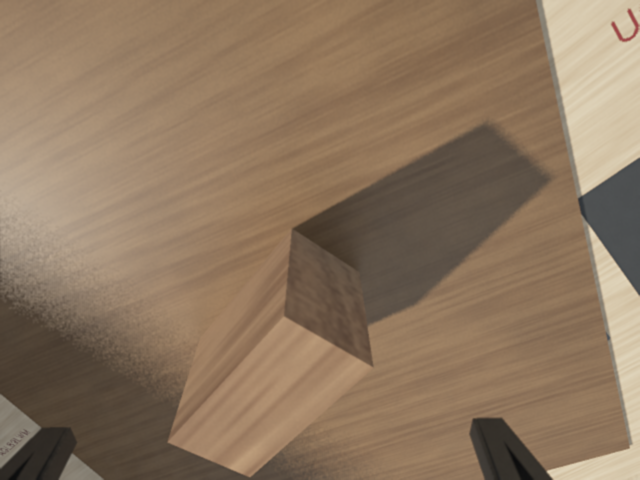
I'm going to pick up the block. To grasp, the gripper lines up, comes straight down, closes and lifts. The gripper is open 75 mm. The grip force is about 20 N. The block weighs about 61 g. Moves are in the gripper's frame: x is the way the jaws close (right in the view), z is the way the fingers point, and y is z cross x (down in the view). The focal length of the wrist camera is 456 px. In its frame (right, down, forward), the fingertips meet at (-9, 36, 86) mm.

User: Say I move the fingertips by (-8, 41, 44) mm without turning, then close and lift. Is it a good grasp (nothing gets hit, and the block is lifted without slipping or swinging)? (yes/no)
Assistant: yes

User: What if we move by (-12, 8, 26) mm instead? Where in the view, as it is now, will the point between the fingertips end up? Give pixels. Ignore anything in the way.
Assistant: (235, 361)

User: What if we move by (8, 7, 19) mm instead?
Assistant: (315, 380)

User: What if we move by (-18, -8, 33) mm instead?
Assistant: (205, 292)

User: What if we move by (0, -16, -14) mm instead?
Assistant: (256, 441)
